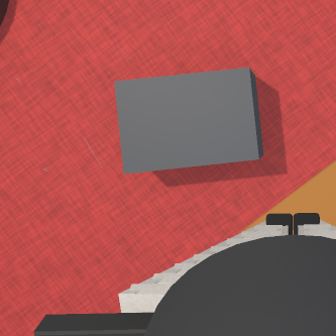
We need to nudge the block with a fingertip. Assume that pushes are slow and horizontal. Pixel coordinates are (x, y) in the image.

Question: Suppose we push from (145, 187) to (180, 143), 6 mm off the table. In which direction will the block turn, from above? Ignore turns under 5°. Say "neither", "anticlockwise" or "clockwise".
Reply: clockwise
